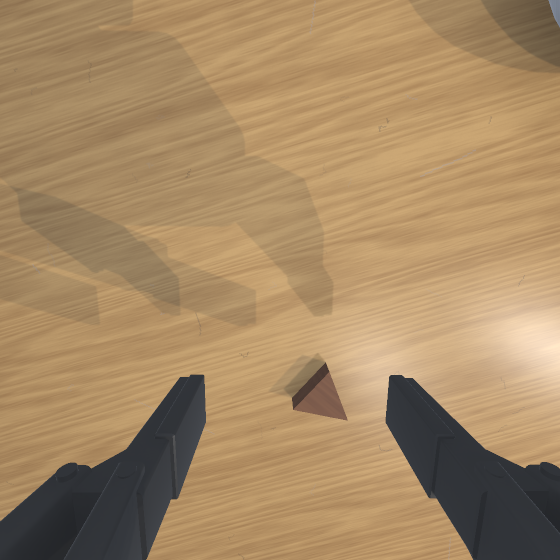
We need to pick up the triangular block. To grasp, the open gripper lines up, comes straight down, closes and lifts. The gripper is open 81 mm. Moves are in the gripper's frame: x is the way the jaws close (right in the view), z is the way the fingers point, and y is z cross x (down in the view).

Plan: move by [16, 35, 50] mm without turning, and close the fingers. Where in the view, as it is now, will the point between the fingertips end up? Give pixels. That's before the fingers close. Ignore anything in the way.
[314, 403]

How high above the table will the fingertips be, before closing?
8 mm

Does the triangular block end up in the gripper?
Yes
